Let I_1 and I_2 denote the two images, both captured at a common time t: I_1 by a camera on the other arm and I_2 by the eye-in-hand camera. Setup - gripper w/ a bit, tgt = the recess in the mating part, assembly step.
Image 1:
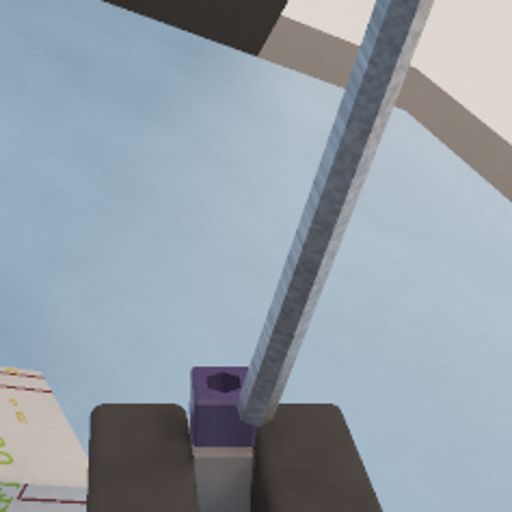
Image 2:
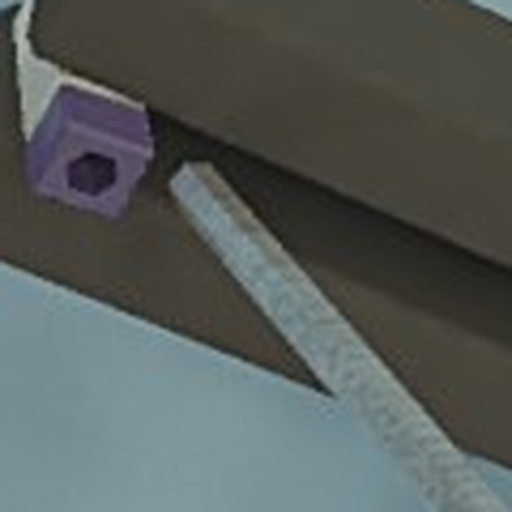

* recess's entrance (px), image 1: (223, 382)
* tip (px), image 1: (254, 412)
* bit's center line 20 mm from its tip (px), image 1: (307, 266)
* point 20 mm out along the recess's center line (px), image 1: (233, 199)
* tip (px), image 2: (190, 181)
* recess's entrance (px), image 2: (92, 173)
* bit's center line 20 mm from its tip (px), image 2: (326, 342)
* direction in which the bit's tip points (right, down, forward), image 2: [-0.54, -0.53, 0.66]
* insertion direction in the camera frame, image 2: [-0.23, -0.57, 0.79]
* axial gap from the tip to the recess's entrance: 0.7 mm
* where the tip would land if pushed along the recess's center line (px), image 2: (189, 176)
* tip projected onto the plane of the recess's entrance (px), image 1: (253, 418)

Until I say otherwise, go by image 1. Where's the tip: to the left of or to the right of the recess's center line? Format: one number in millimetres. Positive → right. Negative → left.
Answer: +3.1

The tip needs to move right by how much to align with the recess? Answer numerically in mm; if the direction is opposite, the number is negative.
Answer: -3.1

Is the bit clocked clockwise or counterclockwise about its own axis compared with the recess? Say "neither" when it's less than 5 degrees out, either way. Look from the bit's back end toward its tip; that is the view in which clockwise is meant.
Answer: counterclockwise

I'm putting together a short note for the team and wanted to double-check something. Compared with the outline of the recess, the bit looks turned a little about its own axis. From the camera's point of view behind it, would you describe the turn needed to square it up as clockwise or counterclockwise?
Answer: Clockwise

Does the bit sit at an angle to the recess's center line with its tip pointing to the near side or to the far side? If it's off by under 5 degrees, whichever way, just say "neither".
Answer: far side

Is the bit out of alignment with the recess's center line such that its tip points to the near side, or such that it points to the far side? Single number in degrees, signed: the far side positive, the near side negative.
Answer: +17

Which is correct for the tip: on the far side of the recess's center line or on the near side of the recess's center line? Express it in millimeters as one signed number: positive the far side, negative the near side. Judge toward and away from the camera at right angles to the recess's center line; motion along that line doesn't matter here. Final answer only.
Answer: -6.0

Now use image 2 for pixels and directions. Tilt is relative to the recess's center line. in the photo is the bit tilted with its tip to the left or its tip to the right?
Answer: left

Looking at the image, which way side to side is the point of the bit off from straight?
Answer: Left
